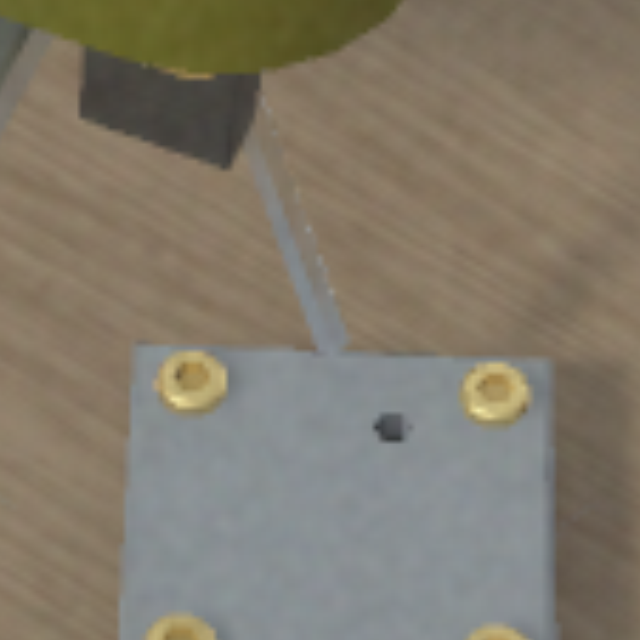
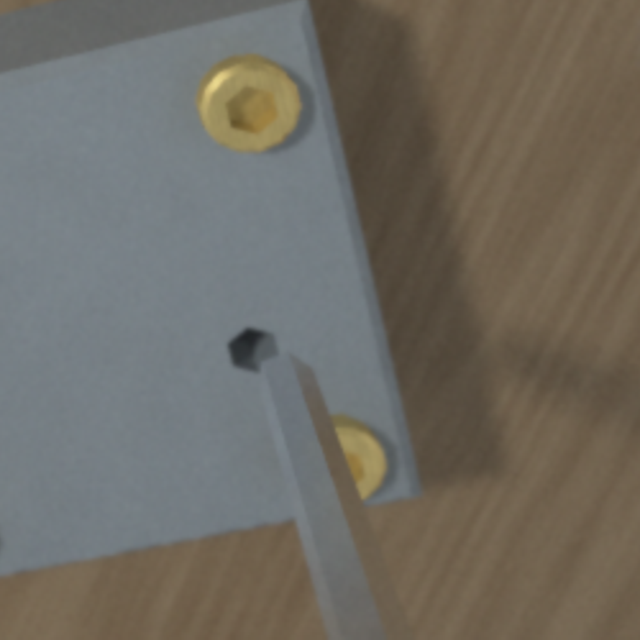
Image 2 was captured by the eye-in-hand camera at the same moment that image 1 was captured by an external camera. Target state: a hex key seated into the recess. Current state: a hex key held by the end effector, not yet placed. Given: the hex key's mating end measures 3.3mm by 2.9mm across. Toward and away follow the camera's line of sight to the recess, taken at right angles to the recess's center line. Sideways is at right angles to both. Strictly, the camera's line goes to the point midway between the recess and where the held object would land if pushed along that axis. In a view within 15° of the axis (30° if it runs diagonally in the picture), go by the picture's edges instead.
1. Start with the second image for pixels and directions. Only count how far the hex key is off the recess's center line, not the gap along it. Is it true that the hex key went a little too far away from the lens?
No
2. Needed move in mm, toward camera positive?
-6.0 mm
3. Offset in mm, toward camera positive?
6.0 mm
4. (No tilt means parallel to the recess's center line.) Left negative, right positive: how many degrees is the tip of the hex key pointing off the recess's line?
2.5°
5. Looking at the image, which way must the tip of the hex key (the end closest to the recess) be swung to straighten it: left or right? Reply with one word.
left
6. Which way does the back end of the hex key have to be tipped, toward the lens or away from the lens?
Away from the lens
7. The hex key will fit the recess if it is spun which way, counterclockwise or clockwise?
counterclockwise
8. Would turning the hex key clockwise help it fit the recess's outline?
No.
